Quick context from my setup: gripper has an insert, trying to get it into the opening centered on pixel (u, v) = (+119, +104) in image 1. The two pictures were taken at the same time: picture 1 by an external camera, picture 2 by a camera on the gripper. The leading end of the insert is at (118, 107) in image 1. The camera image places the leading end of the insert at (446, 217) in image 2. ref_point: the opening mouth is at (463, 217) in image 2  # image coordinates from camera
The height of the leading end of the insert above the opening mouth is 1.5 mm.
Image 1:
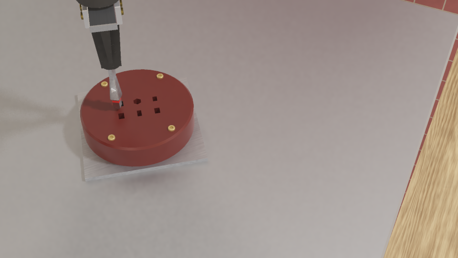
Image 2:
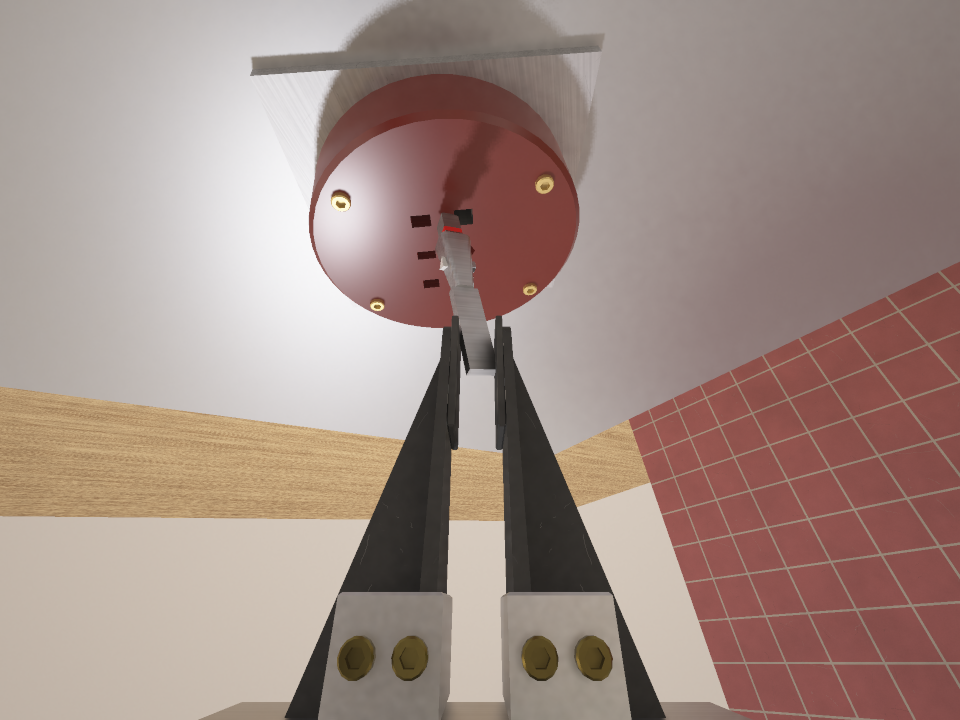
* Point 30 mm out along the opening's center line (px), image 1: (115, 78)
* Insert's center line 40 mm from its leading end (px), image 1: (111, 70)
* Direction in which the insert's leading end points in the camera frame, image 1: [0.01, 0.73, 0.69]
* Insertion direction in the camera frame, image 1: [-0.01, 0.68, 0.74]
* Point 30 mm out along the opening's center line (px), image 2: (473, 283)
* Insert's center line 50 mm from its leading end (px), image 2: (474, 339)
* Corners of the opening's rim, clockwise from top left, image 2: (453, 210), (472, 208), (473, 224), (454, 225)
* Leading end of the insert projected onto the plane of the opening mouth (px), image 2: (446, 214)
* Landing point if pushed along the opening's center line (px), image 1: (118, 109)

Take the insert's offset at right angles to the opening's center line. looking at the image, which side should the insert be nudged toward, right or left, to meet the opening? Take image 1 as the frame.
right

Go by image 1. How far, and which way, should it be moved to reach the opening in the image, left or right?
1.7 mm right

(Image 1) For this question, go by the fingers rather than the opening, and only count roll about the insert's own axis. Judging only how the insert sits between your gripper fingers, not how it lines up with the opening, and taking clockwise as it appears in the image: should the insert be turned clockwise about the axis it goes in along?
No

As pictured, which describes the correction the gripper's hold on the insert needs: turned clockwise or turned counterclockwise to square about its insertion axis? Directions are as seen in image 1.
It needs to be turned counterclockwise.

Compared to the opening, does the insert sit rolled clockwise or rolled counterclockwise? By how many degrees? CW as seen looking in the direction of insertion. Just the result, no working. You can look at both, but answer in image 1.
Clockwise, 21°

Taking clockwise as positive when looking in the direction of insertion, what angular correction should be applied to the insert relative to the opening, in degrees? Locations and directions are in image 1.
-21°

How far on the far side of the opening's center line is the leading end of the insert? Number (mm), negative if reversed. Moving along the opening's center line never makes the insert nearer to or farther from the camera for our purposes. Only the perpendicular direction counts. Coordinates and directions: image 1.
-5.8

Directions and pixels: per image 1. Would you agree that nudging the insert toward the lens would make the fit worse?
Yes

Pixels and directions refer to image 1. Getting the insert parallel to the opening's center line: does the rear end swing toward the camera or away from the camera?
Toward

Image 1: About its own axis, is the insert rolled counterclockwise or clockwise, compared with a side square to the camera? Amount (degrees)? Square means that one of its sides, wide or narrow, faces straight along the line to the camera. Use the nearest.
Unclear from this view: probably between 45° clockwise and 5° counterclockwise. A closer look or another angle would help.

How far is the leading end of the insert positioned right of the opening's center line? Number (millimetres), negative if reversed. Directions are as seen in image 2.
-5.7
